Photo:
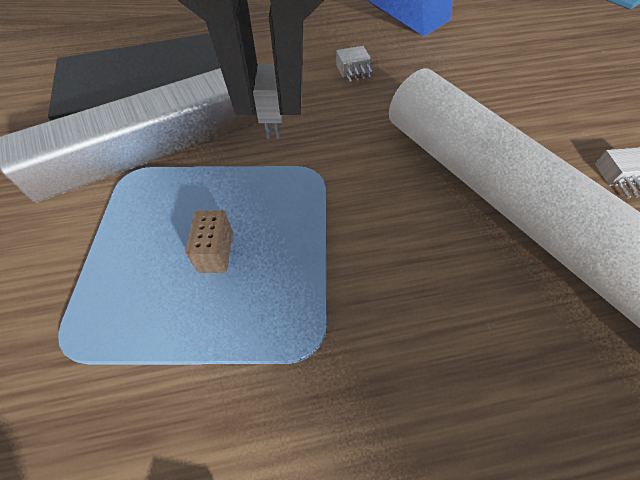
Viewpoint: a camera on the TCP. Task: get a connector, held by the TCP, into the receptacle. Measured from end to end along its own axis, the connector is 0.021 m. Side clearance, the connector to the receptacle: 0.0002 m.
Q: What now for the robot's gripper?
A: Shift the connector 32.9 mm to the left and 33.5 mm nearer to the camera. Then slide it straight in.

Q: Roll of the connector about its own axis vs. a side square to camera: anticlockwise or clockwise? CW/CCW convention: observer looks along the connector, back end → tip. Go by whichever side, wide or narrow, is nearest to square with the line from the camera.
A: clockwise

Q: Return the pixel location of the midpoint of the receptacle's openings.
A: (205, 231)

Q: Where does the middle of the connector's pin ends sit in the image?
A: (274, 127)

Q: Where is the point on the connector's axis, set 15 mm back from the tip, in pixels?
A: (269, 92)

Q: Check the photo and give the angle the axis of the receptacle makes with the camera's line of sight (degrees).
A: 38

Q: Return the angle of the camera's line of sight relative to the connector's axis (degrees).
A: 50

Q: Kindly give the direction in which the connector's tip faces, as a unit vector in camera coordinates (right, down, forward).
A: [0.00, 0.54, 0.84]

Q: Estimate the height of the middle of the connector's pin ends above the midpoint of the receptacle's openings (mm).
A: 7.5

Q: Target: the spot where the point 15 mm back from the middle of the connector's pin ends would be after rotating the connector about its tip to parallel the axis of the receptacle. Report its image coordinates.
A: (269, 92)

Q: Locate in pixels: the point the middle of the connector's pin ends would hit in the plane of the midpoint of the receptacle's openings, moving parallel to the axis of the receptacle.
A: (276, 142)
